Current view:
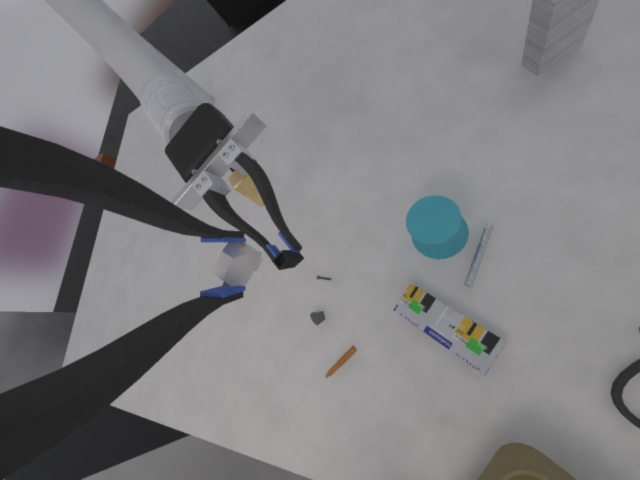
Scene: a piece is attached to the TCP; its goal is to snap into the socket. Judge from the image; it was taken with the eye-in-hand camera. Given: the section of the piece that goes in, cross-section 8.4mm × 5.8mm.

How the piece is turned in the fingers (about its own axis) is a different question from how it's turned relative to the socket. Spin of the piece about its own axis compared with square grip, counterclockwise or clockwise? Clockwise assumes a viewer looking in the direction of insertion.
clockwise

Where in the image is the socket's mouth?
[280, 260]

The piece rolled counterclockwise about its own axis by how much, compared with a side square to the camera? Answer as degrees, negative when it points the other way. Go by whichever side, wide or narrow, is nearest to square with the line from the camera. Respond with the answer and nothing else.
-33.7

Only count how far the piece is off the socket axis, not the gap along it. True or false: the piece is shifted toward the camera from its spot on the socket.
False

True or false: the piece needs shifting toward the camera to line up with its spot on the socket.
True

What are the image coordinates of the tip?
[256, 261]

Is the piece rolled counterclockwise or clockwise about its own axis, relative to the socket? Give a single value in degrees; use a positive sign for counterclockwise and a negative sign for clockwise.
19.1

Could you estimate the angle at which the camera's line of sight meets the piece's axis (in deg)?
30.6°

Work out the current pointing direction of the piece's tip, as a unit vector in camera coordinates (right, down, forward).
[0.29, 0.04, 0.96]

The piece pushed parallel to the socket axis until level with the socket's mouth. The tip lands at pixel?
[277, 260]

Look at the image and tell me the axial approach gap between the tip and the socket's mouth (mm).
27.7 mm

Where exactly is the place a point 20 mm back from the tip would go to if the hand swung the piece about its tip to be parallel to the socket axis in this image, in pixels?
[236, 263]
